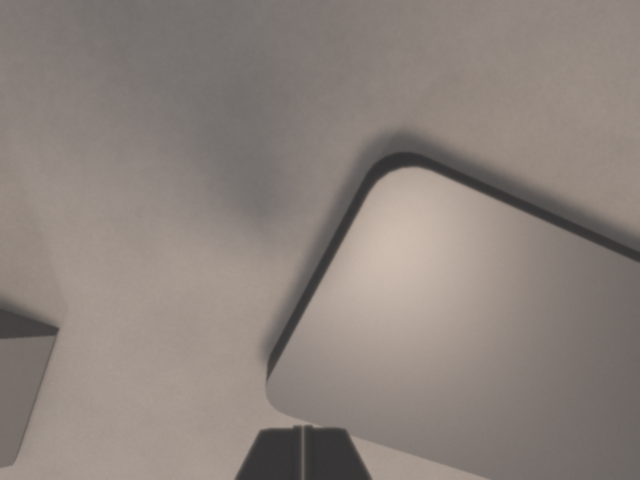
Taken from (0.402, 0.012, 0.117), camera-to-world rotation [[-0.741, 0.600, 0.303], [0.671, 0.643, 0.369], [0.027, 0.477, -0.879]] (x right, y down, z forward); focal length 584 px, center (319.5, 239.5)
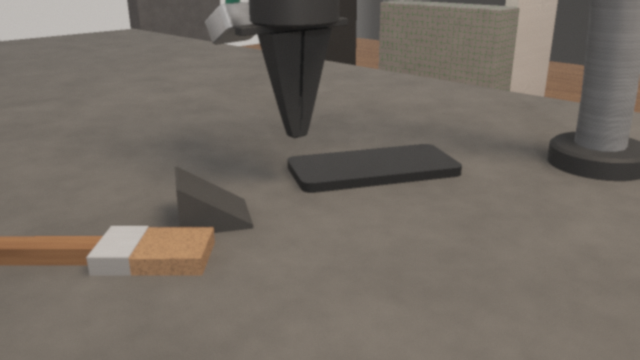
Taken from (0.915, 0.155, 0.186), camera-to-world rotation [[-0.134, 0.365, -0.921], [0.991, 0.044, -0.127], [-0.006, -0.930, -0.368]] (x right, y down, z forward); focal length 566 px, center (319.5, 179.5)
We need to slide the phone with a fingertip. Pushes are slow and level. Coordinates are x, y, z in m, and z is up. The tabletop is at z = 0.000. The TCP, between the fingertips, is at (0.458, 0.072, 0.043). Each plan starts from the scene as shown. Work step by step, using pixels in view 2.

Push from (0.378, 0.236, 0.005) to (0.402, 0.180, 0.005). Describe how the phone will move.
Center of mass: (373, 166)
Path: (477, 155) to (420, 161)
Looking along the push, its line passes 0.001 m left of the center of mass.
That leaves almost no lever to turn it.
Answer: It slides along with almost no turn.

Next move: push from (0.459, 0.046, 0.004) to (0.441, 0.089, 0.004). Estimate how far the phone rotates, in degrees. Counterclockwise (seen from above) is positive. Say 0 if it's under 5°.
Center of mass: (373, 166)
Path: (268, 177) to (319, 172)
Looking along the push, its line passes 0.001 m right of the center of mass.
That leaves almost no lever to turn it.
Answer: 0
